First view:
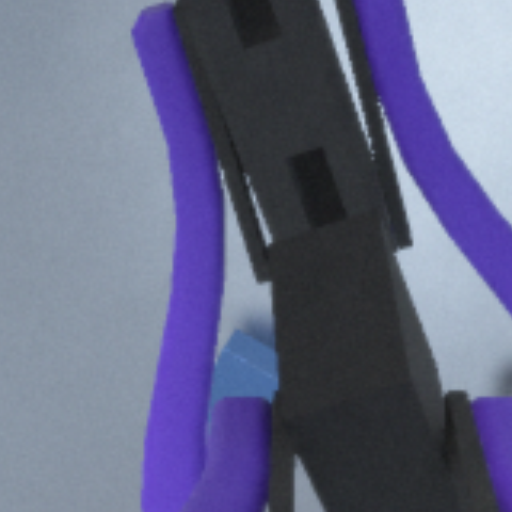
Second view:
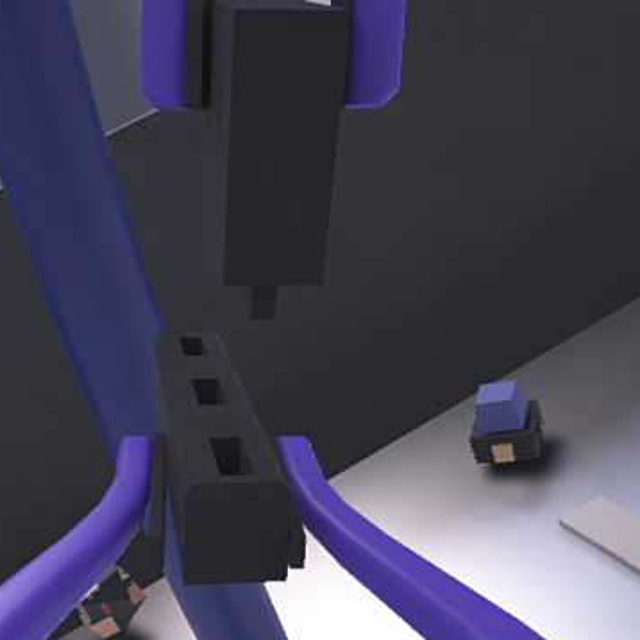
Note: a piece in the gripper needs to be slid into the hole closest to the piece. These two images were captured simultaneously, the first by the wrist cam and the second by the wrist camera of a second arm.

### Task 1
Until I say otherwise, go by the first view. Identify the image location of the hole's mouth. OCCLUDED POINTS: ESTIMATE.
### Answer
(321,201)
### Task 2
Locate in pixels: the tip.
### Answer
(349,274)
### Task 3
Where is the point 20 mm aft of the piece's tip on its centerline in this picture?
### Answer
(365,373)
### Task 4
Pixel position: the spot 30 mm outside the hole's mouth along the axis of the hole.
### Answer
(328,305)
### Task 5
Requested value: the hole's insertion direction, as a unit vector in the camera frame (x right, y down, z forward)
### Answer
[-0.03, -0.52, 0.85]
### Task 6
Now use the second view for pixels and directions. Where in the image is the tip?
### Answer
(254,304)
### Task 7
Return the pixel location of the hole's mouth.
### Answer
(231,455)
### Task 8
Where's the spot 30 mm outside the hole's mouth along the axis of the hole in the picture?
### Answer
(236,261)
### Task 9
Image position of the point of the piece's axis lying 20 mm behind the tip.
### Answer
(263,161)
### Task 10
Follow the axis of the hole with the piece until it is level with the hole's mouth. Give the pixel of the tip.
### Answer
(249,455)
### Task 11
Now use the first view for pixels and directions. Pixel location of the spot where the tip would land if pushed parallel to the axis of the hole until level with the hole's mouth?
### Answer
(341,195)
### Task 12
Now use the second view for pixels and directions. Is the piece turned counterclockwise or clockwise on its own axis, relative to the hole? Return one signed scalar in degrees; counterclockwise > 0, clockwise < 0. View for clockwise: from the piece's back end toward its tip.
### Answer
1
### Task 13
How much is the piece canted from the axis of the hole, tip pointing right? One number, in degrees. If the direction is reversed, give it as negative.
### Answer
-1
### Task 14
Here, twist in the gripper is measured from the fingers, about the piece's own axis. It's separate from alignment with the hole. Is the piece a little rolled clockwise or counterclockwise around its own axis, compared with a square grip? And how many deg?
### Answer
20° counterclockwise
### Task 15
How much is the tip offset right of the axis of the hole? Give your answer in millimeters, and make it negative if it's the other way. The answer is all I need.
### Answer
2.8
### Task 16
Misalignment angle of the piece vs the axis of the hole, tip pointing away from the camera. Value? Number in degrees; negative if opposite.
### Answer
7
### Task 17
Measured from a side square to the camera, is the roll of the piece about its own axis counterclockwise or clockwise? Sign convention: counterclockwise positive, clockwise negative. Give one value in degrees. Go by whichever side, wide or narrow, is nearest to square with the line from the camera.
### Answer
11
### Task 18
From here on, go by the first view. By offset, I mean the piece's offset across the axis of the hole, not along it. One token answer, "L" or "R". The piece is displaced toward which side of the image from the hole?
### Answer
R
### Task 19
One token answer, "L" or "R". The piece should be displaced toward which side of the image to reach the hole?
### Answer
L
